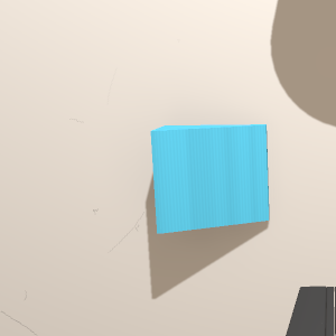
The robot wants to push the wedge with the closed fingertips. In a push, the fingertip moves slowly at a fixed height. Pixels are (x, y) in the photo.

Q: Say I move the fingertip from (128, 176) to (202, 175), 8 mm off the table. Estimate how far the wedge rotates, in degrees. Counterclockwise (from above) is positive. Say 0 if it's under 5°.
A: 0
